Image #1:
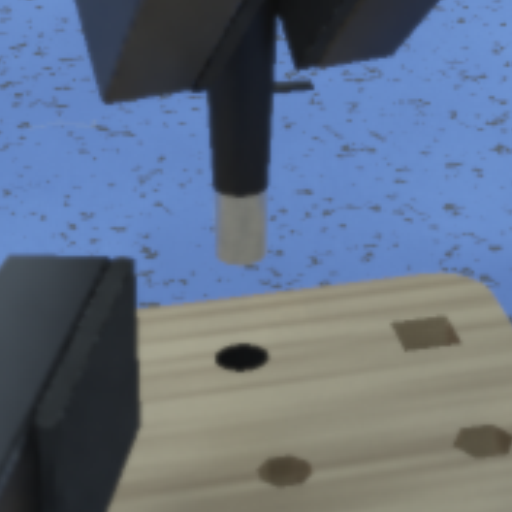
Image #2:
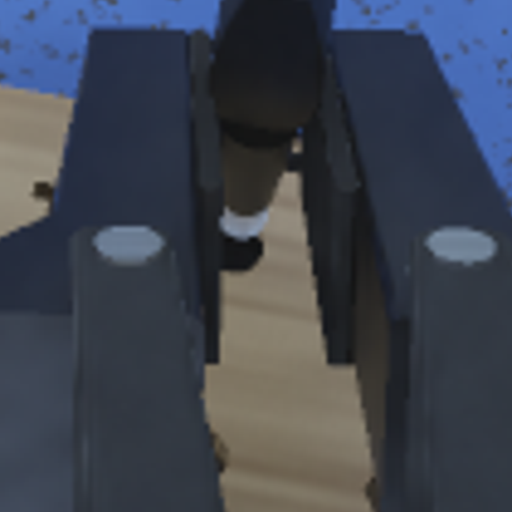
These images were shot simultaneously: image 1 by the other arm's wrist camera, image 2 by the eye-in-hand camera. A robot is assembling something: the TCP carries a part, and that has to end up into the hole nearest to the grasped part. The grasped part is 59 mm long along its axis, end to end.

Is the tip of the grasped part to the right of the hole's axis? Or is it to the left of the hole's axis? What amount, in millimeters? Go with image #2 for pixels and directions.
0 mm
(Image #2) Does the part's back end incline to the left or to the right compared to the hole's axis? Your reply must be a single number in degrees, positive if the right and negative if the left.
0.2
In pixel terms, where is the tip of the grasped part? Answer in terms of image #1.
(241, 253)
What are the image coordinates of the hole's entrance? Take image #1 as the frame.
(242, 357)
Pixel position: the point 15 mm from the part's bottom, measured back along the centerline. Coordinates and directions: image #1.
(240, 114)
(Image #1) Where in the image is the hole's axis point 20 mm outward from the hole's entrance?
(240, 177)
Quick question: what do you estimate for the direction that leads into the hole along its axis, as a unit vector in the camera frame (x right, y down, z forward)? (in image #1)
[-0.04, 0.95, 0.32]
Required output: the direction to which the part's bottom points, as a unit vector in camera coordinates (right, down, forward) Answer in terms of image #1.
[-0.04, 0.95, 0.32]
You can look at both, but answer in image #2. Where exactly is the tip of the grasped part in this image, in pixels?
(242, 212)
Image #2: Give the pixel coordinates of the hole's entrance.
(236, 247)
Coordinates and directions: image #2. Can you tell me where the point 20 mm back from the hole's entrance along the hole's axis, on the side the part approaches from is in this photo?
(246, 186)
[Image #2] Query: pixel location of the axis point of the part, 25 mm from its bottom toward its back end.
(257, 126)
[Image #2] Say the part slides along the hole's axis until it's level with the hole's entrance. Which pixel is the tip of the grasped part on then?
(236, 246)
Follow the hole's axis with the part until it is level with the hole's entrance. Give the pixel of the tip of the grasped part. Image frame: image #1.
(241, 357)
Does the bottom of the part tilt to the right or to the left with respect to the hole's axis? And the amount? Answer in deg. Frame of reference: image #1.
left, 0.2°
